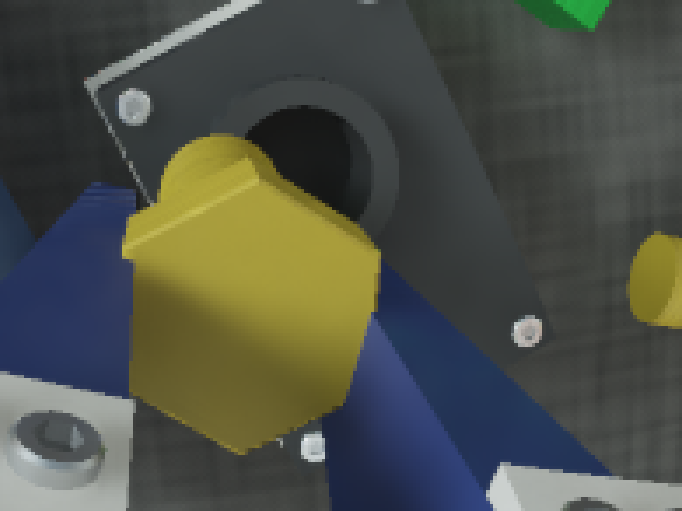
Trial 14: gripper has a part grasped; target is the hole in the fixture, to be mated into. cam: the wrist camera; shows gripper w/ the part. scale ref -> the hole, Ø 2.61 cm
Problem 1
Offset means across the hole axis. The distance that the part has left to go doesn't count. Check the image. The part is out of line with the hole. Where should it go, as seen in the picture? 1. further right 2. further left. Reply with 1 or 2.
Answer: 1
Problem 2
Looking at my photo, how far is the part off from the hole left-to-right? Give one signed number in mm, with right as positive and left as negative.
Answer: -15.0 mm
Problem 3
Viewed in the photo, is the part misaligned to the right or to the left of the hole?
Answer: Left
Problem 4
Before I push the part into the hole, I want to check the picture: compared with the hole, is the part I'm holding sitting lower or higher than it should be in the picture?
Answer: lower
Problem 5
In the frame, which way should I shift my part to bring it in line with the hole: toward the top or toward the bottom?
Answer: top
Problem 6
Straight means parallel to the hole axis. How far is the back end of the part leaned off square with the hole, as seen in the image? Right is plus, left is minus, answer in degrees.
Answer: -2°
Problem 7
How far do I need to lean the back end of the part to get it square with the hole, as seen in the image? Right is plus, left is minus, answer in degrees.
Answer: 2°
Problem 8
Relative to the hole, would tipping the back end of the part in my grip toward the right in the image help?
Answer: Yes
